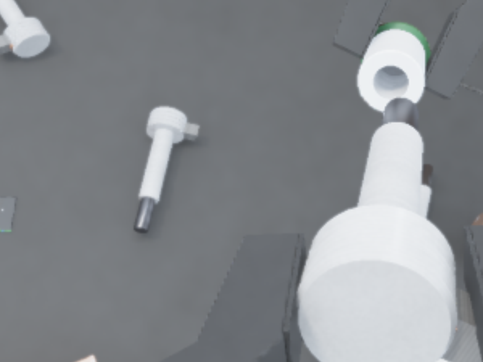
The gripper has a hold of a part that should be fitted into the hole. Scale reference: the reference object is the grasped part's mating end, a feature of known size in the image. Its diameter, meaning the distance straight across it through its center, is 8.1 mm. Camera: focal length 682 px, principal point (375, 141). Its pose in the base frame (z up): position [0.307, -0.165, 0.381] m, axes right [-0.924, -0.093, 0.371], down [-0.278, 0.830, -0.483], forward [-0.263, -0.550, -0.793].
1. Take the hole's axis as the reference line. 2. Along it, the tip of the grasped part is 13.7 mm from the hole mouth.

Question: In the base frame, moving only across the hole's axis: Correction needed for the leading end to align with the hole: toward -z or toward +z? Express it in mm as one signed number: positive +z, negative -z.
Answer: +1
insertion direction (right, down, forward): [0.08, -0.40, 0.91]

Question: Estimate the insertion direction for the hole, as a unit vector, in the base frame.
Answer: [-0.20, -0.84, -0.50]
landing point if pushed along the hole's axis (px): (403, 92)

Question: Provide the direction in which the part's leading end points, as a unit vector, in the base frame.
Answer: [-0.20, -0.84, -0.50]
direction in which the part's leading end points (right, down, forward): [0.08, -0.40, 0.91]
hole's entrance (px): (390, 82)
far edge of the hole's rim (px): (388, 99)
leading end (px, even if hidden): (401, 112)
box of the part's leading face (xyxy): [384, 97, 417, 127]

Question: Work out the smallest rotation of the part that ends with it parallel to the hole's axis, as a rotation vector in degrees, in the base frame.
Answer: [0, 0, 0]
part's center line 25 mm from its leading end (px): (395, 158)

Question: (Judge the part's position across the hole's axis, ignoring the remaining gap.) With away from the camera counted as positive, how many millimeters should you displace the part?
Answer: -2 mm

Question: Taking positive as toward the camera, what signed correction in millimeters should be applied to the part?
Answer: +2 mm
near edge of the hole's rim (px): (393, 65)

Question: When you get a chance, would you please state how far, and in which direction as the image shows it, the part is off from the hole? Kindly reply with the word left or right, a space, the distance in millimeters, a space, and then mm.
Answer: right 4 mm

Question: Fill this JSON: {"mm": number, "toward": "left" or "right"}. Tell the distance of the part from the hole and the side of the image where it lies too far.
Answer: {"mm": 4, "toward": "right"}
